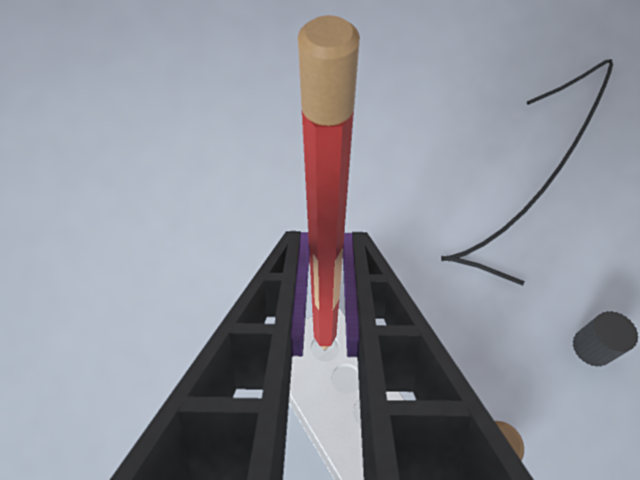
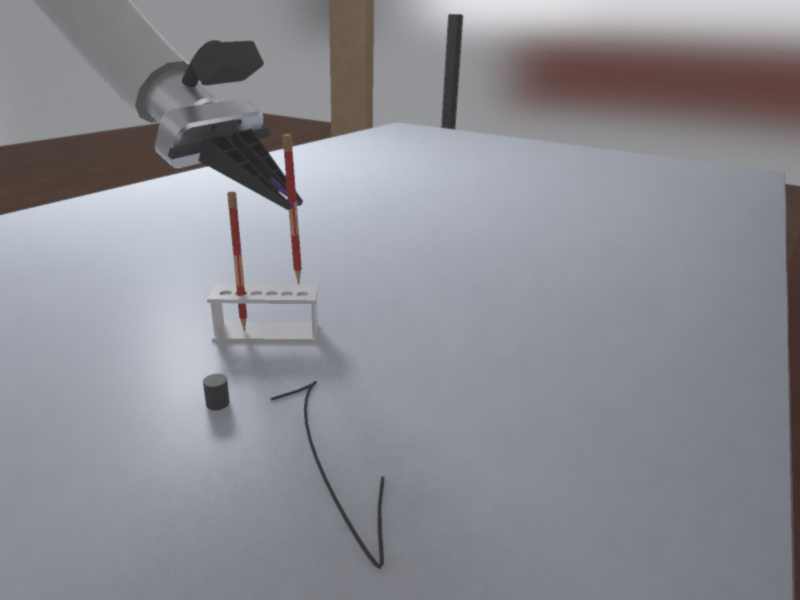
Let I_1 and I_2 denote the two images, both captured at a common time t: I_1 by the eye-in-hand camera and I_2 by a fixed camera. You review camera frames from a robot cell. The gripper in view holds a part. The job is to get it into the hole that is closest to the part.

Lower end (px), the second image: (298, 284)
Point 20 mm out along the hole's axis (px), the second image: (301, 275)
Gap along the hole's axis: 9.5 mm
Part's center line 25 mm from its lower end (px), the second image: (297, 261)
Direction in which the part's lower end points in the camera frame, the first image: [0.00, 0.48, 0.87]
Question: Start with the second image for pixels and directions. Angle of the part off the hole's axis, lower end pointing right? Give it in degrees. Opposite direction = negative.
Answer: 1.7
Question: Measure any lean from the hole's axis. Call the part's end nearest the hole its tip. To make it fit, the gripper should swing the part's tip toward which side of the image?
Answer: Left
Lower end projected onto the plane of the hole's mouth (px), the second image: (299, 293)
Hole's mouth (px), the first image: (325, 347)
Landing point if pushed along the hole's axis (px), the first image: (325, 356)
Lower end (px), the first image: (324, 349)
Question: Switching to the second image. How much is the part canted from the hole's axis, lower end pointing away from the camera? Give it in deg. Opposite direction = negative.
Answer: 0.0
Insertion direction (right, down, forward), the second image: [-0.03, 0.90, 0.43]
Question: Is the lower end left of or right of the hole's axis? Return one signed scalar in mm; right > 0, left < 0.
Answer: -3.1
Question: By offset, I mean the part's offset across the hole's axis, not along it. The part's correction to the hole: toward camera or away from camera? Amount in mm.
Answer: Toward camera, 2.7 mm.
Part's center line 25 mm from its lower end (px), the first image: (325, 328)
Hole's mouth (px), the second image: (302, 294)
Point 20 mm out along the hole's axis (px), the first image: (324, 330)
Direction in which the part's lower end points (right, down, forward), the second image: [0.00, 0.90, 0.44]
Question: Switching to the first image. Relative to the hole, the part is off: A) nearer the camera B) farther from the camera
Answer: A
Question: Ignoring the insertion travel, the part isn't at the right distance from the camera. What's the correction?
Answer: Move it farther from the camera.
